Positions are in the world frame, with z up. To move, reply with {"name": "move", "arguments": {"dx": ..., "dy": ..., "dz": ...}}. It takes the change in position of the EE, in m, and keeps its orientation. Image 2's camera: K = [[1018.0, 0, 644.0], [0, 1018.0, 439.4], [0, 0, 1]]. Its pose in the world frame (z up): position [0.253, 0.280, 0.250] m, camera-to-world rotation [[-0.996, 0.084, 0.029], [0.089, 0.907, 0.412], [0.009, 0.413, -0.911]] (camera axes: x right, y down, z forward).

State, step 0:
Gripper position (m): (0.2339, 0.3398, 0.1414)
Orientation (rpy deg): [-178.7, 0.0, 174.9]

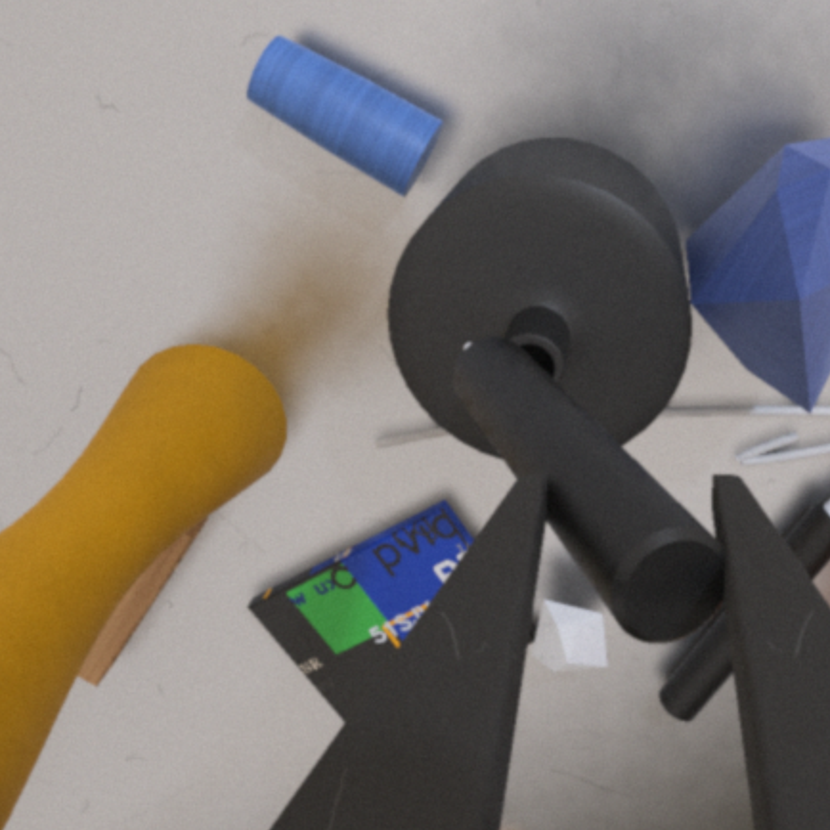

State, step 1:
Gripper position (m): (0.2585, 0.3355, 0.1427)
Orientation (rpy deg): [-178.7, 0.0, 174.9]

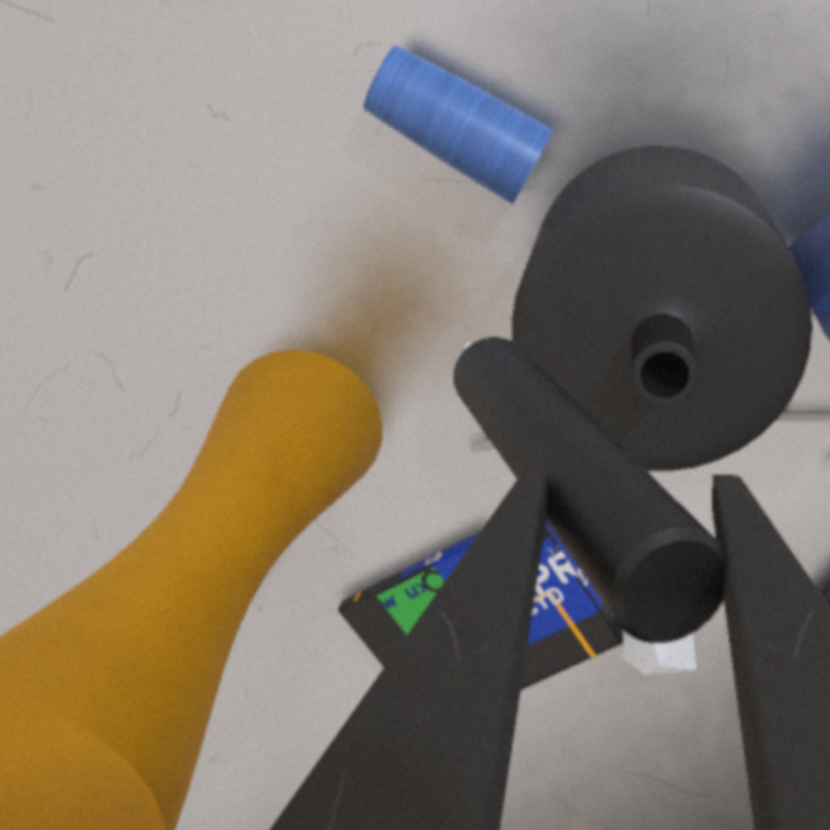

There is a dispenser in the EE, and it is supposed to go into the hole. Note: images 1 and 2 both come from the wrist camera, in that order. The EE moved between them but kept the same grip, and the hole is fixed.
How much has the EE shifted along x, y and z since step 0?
(0.0246, -0.0043, 0.0013)
